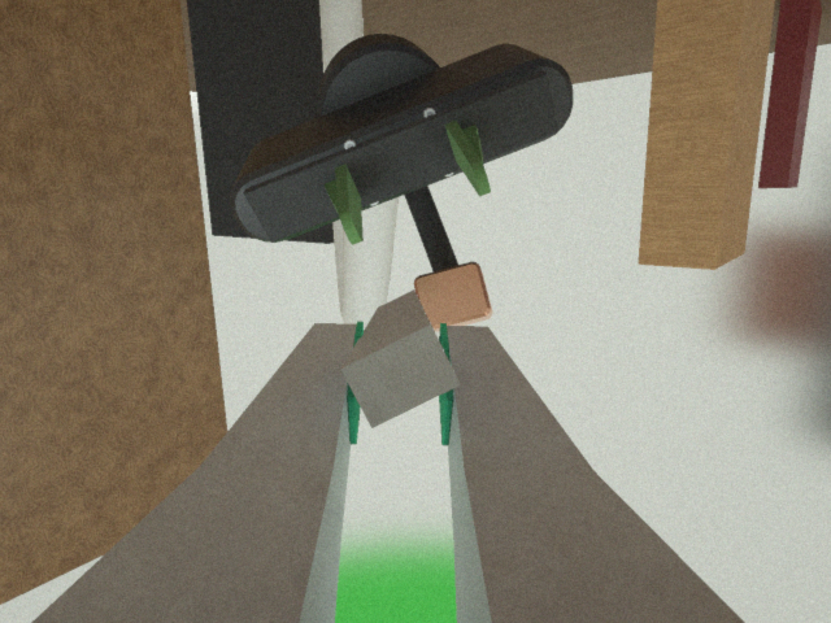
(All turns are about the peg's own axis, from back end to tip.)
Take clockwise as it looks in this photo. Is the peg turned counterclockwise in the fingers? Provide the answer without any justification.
yes
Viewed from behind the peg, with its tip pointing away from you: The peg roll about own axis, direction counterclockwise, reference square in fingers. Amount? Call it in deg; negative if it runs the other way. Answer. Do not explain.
28
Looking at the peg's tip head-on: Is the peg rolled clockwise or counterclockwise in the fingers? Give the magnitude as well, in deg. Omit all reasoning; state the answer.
28° clockwise
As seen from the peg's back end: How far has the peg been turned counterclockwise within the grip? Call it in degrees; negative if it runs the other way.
28
